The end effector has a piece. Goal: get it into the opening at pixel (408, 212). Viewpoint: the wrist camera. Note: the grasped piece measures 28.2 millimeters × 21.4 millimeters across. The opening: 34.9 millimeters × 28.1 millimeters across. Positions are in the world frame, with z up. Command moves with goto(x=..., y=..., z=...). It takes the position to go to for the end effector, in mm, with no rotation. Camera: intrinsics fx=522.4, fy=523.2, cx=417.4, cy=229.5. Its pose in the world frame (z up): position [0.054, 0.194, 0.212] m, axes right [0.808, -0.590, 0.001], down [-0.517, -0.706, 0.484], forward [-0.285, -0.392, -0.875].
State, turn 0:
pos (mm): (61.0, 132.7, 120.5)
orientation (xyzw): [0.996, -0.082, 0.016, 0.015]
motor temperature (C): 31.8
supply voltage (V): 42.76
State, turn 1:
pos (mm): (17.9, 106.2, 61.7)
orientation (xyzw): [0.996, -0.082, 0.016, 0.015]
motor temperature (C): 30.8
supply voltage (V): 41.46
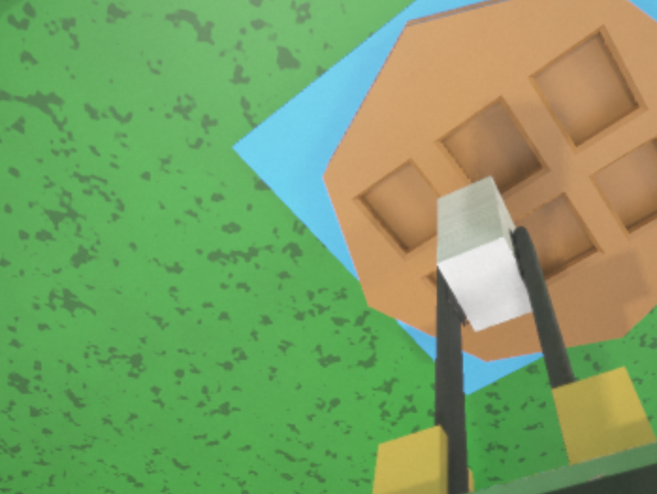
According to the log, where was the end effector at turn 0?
(61.0, 132.7, 120.5)
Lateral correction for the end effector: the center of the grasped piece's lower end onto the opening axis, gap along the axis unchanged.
goto(x=-10.6, y=114.0, z=61.7)
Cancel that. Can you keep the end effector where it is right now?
goto(x=17.9, y=106.2, z=61.7)
